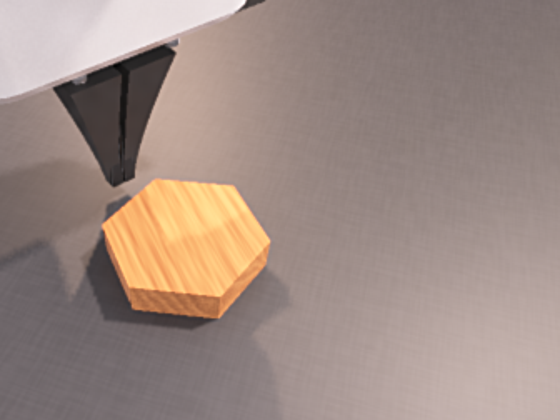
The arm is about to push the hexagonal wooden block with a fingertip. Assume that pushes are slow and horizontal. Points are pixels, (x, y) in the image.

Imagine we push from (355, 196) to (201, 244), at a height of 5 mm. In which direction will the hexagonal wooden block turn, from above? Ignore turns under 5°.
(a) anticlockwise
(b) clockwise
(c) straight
c
